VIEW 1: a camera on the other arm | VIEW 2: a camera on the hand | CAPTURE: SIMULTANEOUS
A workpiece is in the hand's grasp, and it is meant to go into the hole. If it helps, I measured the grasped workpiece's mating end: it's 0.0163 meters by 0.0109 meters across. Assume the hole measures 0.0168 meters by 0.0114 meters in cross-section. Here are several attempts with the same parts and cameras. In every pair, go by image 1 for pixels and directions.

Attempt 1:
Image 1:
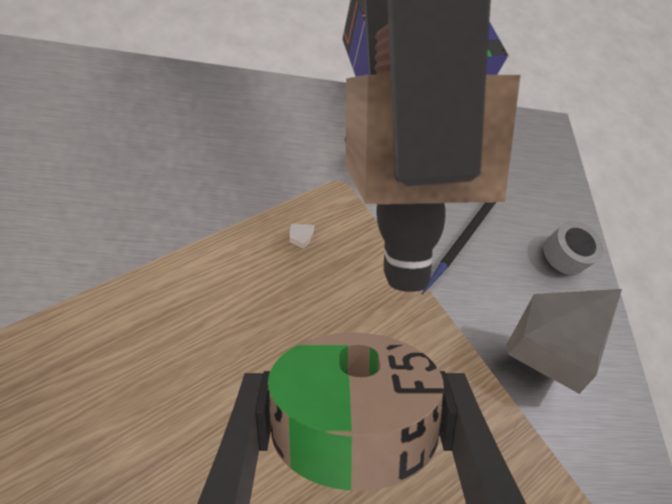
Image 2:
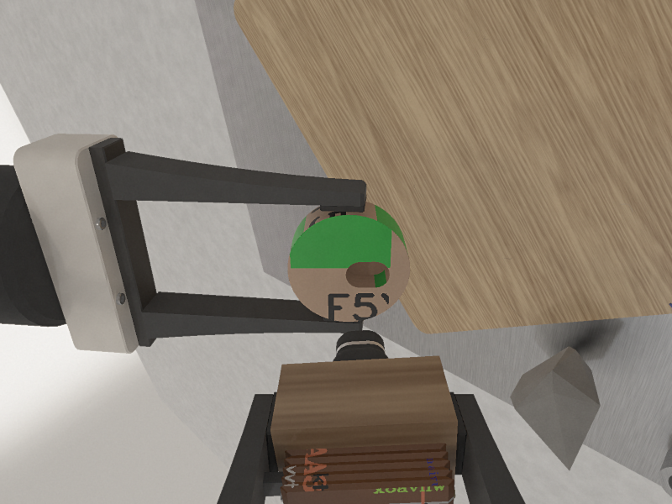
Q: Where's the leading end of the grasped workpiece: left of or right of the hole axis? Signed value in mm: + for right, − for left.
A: 11.7
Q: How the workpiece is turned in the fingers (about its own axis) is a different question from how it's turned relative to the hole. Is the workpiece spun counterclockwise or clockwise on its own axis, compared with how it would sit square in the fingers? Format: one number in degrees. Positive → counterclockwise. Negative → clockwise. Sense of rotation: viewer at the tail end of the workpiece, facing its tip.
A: 4
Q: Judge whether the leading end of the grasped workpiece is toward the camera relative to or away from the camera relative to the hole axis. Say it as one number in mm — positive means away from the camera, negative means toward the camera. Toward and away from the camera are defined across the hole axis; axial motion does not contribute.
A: -2.4
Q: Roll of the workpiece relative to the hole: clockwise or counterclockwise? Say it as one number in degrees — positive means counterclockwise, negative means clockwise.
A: 4
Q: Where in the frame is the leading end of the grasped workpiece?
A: (405, 280)

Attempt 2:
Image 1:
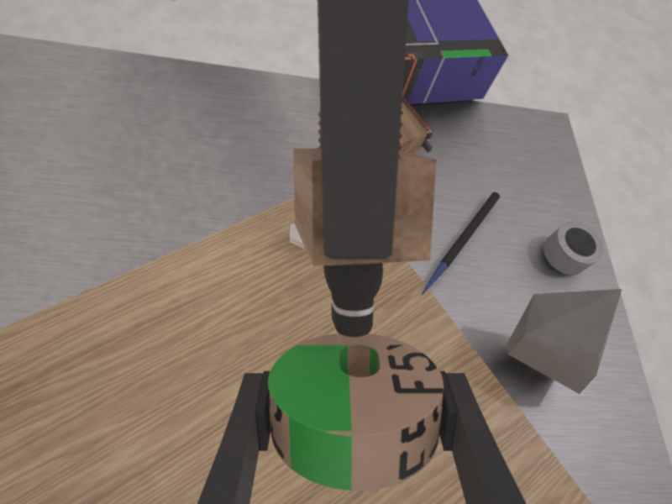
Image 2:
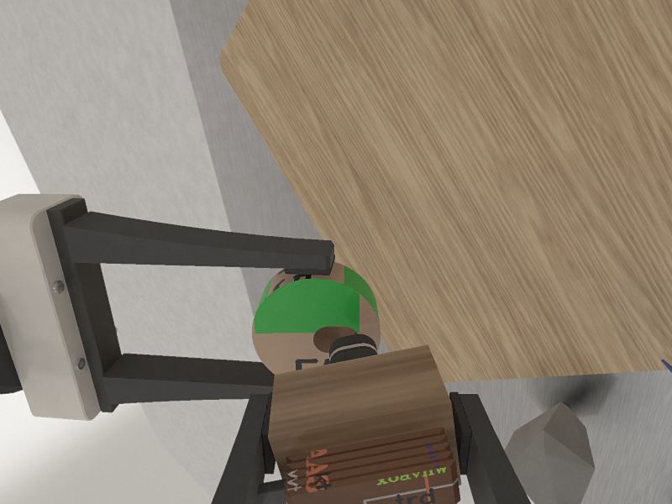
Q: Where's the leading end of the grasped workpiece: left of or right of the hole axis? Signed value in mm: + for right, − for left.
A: -2.4
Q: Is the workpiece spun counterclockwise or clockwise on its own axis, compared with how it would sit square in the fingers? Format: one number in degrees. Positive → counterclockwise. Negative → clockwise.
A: 11
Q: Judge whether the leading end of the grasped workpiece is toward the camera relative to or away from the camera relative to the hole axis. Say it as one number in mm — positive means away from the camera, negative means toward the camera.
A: 5.5
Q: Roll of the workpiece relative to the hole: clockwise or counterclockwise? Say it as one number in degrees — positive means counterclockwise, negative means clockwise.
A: 10
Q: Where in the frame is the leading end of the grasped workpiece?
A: (351, 326)

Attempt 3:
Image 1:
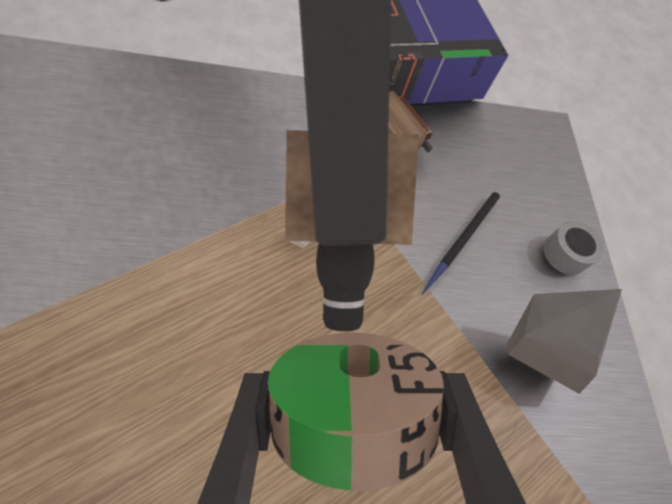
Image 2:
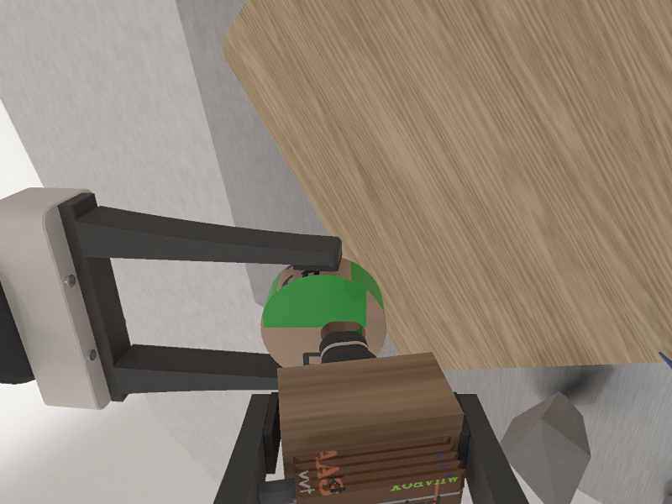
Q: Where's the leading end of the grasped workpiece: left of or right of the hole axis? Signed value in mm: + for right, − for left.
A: -4.9
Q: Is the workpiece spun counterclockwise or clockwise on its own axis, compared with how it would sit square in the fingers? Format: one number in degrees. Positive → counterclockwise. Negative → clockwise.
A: 0
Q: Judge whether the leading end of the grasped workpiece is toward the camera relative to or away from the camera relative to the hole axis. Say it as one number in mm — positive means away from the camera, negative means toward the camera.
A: -0.5
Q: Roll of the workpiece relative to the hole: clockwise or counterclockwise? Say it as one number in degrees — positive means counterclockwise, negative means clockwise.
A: 0
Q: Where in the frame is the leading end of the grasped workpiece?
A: (342, 322)

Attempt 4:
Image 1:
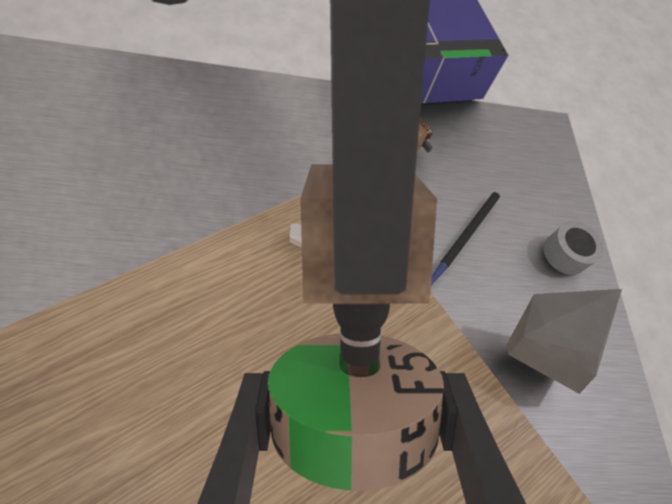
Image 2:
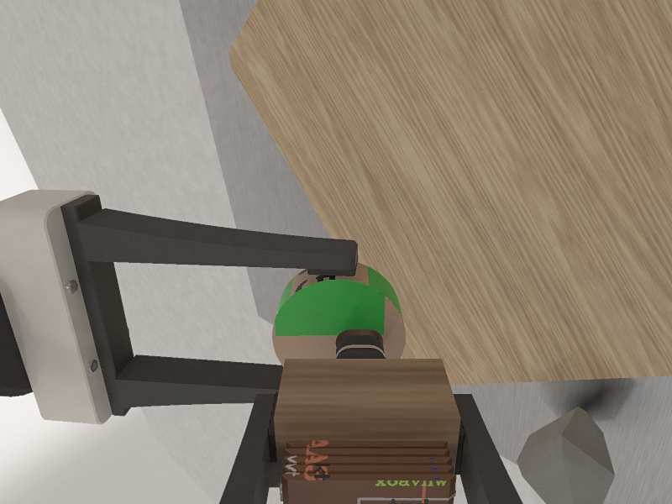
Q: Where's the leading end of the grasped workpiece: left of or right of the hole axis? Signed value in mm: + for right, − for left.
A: 0.0
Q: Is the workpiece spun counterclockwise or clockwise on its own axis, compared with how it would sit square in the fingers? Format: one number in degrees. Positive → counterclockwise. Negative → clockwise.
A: 0
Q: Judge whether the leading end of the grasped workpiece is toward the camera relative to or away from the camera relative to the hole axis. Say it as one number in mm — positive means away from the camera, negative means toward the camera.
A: 0.0
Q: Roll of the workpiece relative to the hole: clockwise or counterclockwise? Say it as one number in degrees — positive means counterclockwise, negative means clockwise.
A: 0
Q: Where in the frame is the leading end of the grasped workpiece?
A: (359, 352)

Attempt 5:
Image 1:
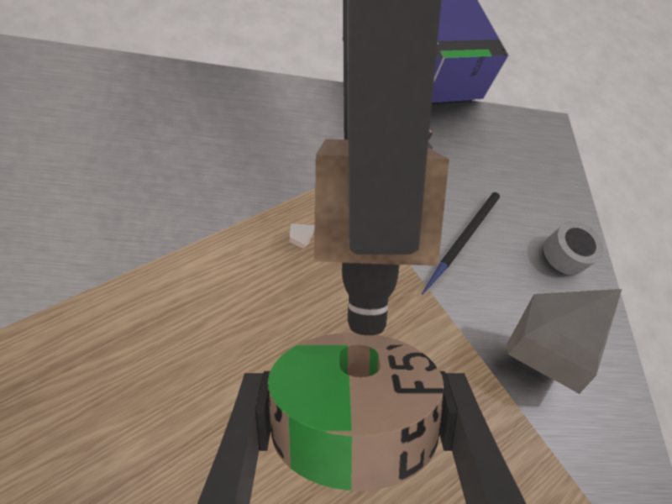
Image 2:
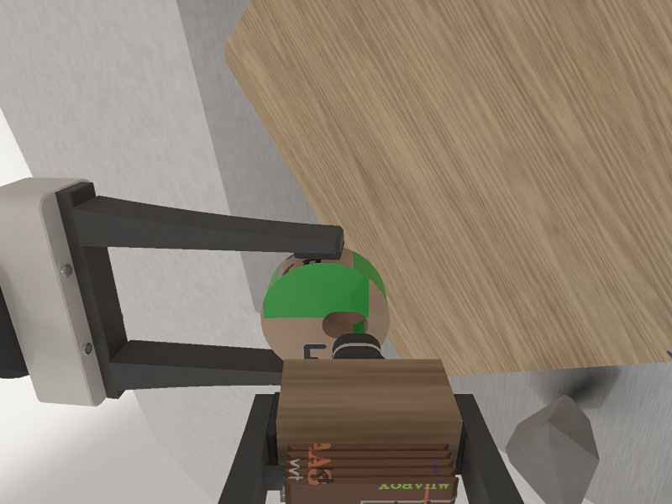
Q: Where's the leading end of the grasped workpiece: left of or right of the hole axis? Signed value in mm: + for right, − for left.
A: 1.7
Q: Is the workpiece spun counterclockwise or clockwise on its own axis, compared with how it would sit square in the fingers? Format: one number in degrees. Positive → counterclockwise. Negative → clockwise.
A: -1
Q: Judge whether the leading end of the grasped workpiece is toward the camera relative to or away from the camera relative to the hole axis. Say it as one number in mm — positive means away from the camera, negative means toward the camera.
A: 3.9
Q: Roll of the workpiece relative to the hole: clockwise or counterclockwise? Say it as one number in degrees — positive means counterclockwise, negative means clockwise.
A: -1
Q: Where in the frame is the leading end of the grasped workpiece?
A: (366, 323)

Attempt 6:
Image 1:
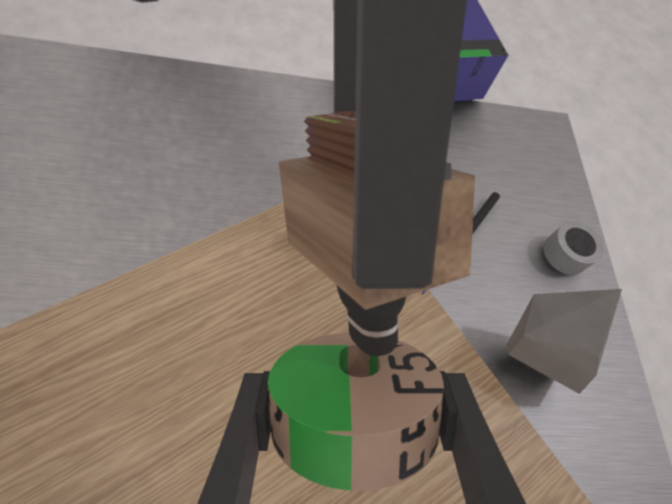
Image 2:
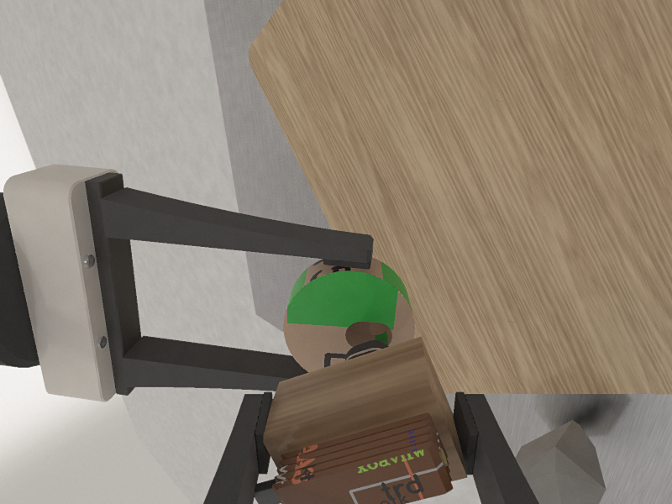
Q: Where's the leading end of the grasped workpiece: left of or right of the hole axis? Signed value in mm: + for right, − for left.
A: 3.7
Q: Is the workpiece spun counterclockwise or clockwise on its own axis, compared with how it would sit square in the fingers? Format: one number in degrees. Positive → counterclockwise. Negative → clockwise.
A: 22
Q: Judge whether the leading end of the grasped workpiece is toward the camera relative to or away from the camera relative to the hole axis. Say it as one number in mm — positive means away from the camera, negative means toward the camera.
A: 0.3
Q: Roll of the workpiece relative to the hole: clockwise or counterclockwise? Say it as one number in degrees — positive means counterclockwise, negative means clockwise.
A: 26
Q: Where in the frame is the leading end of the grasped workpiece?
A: (373, 341)
